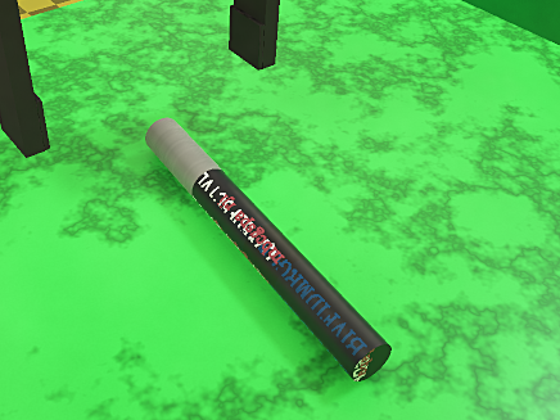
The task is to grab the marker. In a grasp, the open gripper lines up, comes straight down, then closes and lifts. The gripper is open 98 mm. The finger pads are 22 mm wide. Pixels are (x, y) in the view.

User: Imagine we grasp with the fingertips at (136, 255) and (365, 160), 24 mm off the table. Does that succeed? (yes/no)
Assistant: no
